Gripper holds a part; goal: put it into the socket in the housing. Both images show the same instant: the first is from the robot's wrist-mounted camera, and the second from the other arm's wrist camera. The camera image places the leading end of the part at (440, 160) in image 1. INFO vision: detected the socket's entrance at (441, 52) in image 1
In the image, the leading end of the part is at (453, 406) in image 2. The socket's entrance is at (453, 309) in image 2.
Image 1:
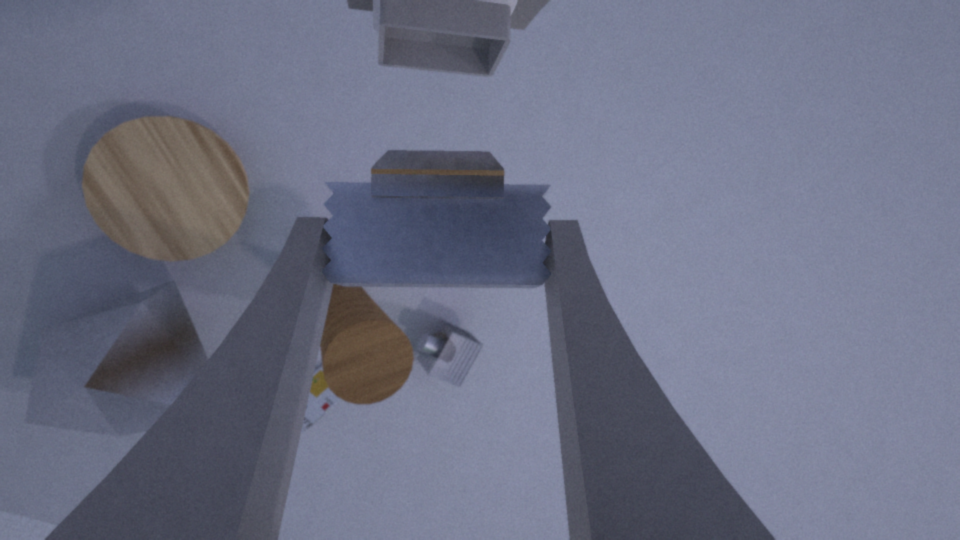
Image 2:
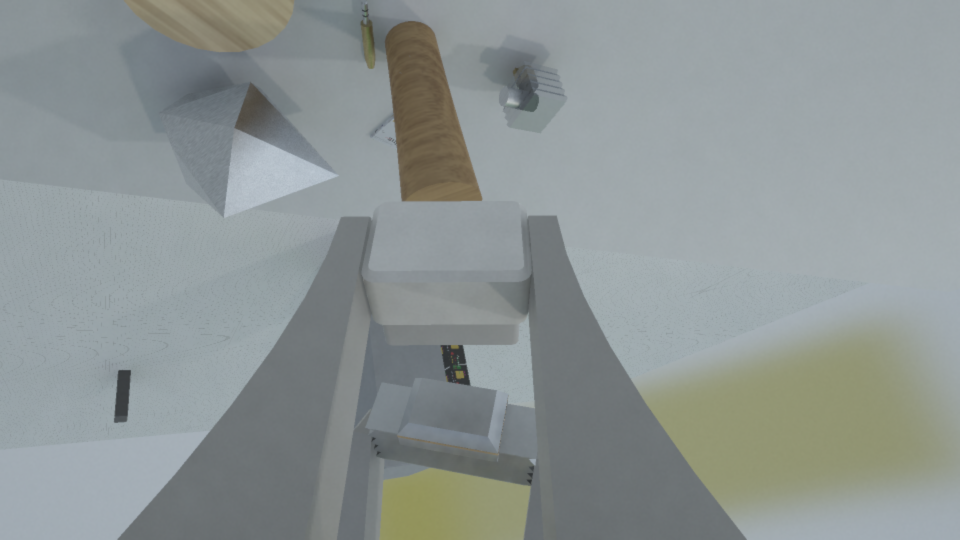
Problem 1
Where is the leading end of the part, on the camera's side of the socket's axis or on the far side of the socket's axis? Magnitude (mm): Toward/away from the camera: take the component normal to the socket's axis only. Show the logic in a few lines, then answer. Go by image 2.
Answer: Image 2: leading end at (453, 406), socket at (453, 309)
Image 1: leading end at (440, 160), socket at (441, 52)
Let g be the gap along the axis, d the offset away from image 2's camera, and s the offset to the right in image 2
s ≈ -1.9 mm
In image 2 it looks 25.0 mm out along the axis: 0.62 g - 0.78 d - 0.01 s = 25.0
In image 1 it looks 21.5 mm out along the axis: 0.89 g + 0.44 d + 0.1 s = 21.5
Solving: g = 28.9 mm, d = -9.1 mm
Final answer: 9.1 mm to the camera's side
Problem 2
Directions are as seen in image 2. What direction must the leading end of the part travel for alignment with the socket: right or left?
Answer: right
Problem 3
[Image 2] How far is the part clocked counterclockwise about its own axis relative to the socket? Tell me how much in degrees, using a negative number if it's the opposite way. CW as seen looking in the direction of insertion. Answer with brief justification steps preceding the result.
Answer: Across its leading end, its midline runs from (415, 399) to (492, 412)
Matched to the socket, that would run from (414, 406) to (493, 405)
So it's rolled about 11° counterclockwise
Final answer: 11
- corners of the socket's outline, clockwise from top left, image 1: (385, 26), (505, 40), (488, 74), (382, 63)
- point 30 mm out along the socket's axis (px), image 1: (439, 176)
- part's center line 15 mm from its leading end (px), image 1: (439, 229)
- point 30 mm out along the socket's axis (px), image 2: (458, 377)
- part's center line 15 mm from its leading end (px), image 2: (456, 432)
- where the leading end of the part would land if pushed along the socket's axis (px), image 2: (447, 341)
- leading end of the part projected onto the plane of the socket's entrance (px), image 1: (442, 32)
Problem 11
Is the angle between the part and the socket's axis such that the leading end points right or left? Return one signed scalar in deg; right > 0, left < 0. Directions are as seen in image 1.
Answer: 0
